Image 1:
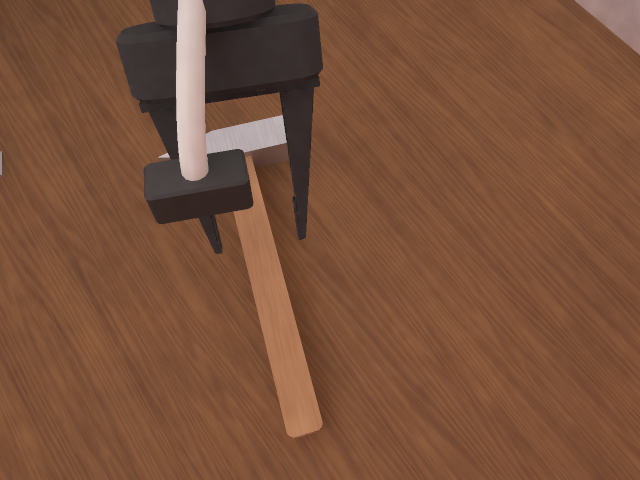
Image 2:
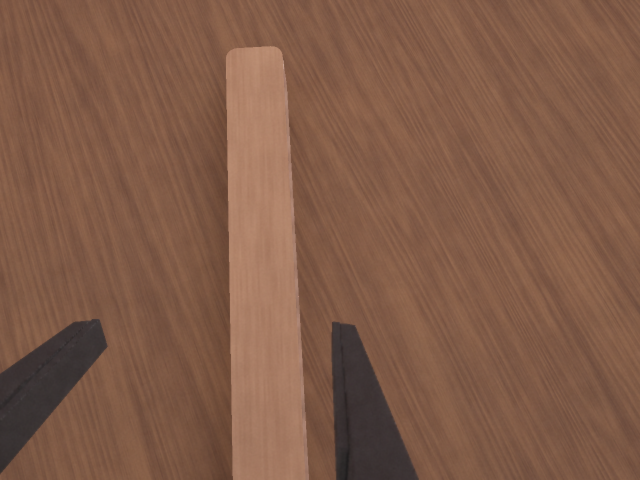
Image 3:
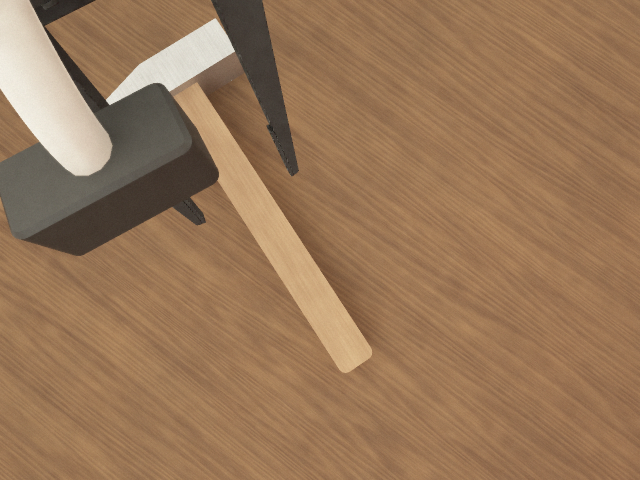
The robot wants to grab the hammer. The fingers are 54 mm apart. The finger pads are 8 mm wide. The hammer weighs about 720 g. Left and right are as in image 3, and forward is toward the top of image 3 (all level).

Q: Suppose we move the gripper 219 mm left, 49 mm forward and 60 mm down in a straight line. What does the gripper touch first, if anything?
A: Nothing
